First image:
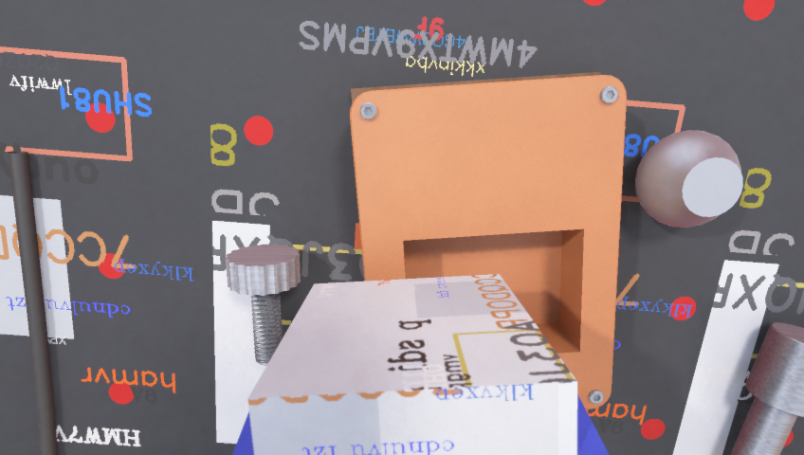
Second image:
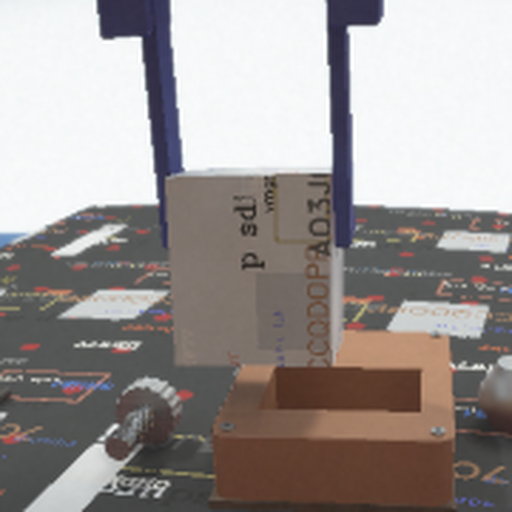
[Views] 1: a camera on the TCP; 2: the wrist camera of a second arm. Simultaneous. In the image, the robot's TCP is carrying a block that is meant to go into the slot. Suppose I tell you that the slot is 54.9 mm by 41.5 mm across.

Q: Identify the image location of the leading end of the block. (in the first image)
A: (410, 343)

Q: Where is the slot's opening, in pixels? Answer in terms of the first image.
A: (494, 298)

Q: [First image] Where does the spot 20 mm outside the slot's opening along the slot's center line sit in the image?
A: (507, 327)

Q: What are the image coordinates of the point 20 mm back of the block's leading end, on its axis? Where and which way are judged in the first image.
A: (411, 376)

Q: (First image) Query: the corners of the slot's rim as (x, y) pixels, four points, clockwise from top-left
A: (402, 240), (584, 228), (580, 351), (411, 362)

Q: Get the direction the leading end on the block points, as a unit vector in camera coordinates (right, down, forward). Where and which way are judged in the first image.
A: [-0.01, -0.18, 0.98]

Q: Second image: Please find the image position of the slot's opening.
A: (343, 387)

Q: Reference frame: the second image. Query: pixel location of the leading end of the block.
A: (262, 351)

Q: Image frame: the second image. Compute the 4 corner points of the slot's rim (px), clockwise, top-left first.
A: (274, 366), (421, 369), (421, 412), (257, 409)

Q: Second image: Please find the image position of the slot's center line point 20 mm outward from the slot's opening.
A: (342, 334)

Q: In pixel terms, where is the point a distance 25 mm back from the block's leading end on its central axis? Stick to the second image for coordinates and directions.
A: (260, 280)

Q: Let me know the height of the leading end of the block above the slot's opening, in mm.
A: 15.4

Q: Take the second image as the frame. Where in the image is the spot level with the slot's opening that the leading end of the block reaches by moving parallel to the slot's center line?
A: (264, 392)

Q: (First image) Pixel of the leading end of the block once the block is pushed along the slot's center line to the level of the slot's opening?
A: (409, 319)

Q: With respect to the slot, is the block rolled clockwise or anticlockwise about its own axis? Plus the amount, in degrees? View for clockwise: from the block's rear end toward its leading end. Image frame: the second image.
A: 0.7° clockwise

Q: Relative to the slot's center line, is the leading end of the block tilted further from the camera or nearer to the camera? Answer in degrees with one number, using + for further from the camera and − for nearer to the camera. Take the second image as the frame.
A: -4.9

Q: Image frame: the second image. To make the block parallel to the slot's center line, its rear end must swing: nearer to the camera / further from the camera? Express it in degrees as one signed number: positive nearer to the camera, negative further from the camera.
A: 4.9

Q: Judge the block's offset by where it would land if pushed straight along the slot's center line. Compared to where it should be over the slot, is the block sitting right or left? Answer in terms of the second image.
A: left

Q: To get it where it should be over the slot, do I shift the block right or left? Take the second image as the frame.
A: right

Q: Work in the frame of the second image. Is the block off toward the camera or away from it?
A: toward

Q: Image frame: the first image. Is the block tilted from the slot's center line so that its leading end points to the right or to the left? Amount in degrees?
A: 1.2° left

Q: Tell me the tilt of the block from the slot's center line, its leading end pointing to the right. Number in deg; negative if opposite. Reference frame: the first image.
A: -1.2
